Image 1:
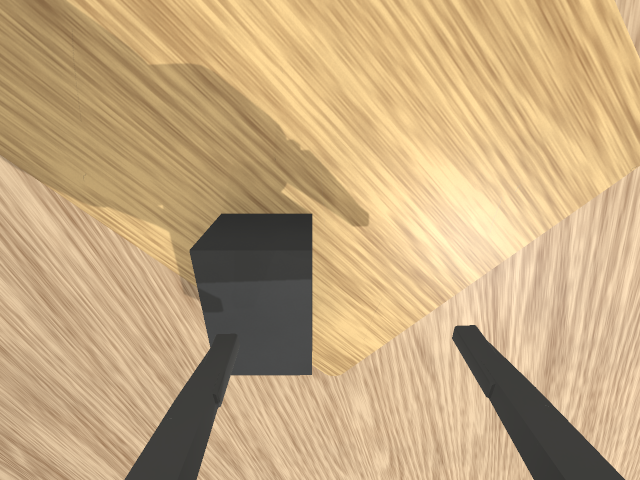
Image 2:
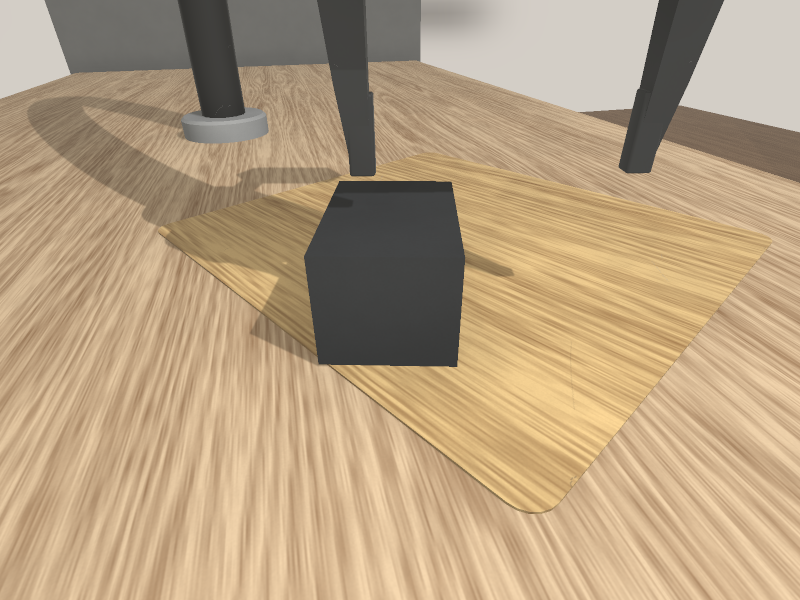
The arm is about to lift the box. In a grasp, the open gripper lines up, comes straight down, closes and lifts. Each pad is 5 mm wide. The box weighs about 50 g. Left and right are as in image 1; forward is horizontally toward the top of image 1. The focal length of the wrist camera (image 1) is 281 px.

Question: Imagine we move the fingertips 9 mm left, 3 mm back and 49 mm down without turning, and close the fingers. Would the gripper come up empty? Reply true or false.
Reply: true
